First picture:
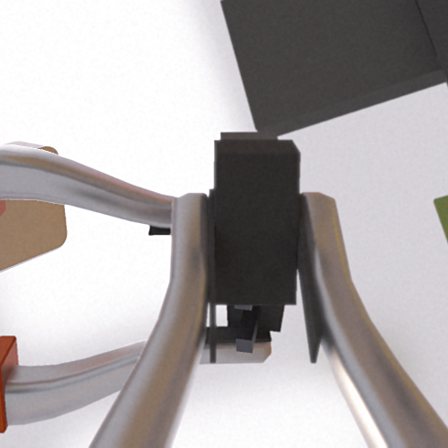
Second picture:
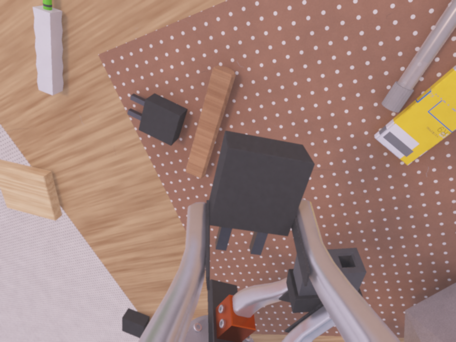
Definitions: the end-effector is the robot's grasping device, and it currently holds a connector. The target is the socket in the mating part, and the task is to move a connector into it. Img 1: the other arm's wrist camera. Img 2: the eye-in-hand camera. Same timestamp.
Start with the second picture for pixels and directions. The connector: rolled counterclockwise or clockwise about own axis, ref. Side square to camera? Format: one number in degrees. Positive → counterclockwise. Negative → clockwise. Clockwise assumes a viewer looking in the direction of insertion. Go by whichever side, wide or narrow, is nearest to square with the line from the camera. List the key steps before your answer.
Across its tip, its midline runs from [215, 245] to [259, 251]
Square to the camera, that would run from [216, 241] to [260, 255]
So it's rolled about 16° counterclockwise
Answer: +16
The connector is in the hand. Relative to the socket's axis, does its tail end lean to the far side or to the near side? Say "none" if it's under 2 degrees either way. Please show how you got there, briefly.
If it were straight, the connector would be seen about 36° from end-on
It's seen about 52° from end-on
Its tail end leans 52 - 36 = 16° to the far side, so its tip points to the near side
Answer: far side
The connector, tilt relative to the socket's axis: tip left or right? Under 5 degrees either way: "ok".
left
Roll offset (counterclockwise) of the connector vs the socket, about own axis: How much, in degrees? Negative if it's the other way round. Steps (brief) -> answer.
Across its tip, its midline runs from [215, 245] to [259, 251]
Matched to the socket, that would run from [215, 246] to [259, 251]
So it's rolled about 1° clockwise
Answer: -1
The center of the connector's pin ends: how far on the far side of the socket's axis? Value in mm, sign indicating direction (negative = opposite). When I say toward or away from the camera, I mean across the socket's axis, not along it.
-10.2
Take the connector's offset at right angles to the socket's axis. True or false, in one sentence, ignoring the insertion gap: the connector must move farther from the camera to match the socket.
True, it must move farther from the camera.
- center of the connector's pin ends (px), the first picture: [243, 324]
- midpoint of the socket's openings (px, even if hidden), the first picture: [246, 188]
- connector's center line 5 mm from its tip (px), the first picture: [247, 309]
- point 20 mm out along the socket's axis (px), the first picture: [240, 163]
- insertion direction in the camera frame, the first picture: [0.00, 0.19, -0.98]
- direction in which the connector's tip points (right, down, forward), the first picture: [-0.22, 0.41, -0.88]
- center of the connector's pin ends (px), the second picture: [237, 248]
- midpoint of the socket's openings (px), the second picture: [330, 261]
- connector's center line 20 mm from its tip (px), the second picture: [252, 199]
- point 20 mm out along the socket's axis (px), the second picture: [342, 225]
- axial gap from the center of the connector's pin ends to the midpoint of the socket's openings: 10.2 mm
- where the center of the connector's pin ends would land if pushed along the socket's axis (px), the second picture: [237, 266]
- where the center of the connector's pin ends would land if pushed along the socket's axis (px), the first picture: [246, 349]
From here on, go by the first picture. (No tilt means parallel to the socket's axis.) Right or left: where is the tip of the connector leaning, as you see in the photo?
left
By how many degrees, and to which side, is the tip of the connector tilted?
15° to the left
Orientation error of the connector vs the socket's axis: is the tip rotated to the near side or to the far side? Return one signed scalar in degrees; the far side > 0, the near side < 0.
+12
